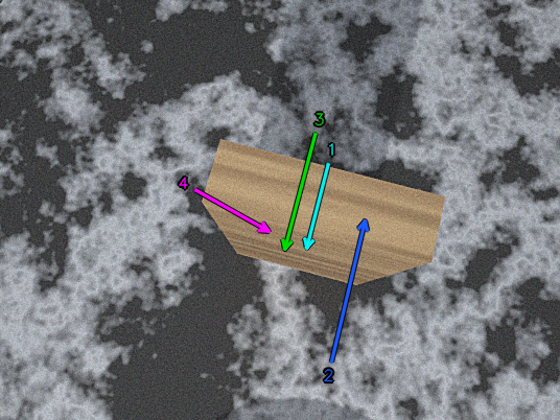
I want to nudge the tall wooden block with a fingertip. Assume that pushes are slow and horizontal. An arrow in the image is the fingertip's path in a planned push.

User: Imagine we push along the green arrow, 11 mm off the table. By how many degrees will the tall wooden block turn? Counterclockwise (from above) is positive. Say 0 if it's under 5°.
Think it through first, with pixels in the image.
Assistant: The push goes from [315, 133] to [284, 249].
In the image, it goes mostly down.
The center of mass is at [308, 234]. Projected to the push's height, it's at [302, 249].
The push's line passes left of the center of mass.
Pushing down, left of the center of mass, turns it counterclockwise.
Answer: 16
